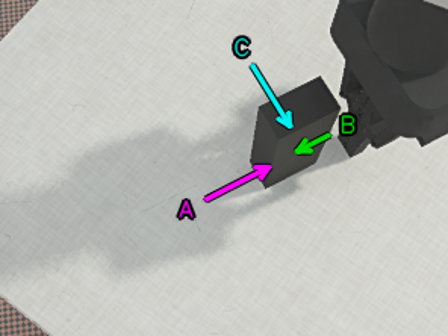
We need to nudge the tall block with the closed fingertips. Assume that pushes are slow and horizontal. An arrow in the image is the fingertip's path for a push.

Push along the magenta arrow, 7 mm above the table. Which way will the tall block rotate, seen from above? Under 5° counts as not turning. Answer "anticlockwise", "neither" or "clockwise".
neither
